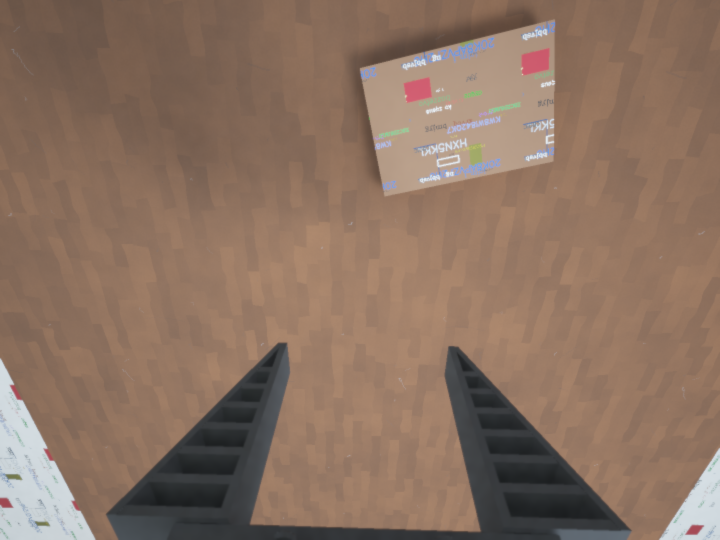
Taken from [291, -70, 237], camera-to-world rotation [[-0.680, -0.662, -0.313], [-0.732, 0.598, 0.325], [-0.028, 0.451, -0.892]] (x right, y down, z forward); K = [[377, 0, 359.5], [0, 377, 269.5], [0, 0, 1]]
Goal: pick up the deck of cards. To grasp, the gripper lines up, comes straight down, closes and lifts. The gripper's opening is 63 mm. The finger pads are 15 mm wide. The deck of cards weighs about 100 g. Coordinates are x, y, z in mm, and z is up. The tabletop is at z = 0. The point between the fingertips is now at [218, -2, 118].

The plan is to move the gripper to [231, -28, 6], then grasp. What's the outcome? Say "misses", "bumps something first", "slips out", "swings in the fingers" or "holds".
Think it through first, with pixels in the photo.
Open fingertips: [336, 206] and [436, 208]
Their height above the table: 6 mm
Way in: clear.
Between the pads: nothing. They close 3 mm to the side of it.
Answer: misses

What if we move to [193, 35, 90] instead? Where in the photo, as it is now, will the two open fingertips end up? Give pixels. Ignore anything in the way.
[286, 387] and [407, 390]

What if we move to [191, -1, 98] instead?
[339, 363] and [473, 366]

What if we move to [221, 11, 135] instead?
[250, 400] and [421, 404]

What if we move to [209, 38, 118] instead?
[243, 415] and [385, 419]

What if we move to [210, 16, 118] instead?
[274, 391] and [423, 394]

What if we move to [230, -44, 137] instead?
[340, 303] and [545, 307]

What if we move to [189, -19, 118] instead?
[369, 376] and [524, 379]

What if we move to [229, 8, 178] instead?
[185, 504] and [429, 511]
